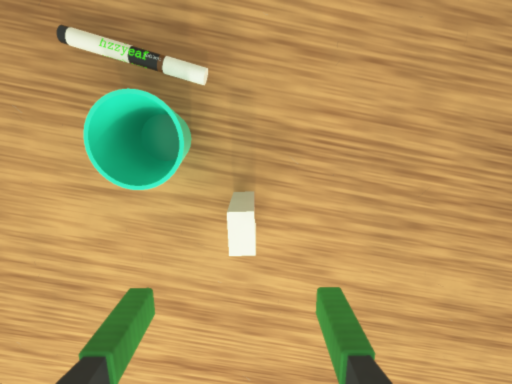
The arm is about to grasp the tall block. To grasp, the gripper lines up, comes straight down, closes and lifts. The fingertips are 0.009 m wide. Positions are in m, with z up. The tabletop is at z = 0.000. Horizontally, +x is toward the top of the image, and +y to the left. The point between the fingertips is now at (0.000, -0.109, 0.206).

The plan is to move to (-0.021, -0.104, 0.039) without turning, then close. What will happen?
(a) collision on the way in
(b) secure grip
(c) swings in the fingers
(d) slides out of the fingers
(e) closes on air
b

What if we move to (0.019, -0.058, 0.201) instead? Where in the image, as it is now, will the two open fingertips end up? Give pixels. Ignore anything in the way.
(18, 247) and (180, 247)

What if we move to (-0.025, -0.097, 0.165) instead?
(161, 295) and (274, 295)

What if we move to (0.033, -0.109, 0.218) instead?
(129, 230) and (330, 229)

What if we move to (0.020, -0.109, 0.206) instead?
(149, 252) and (318, 252)
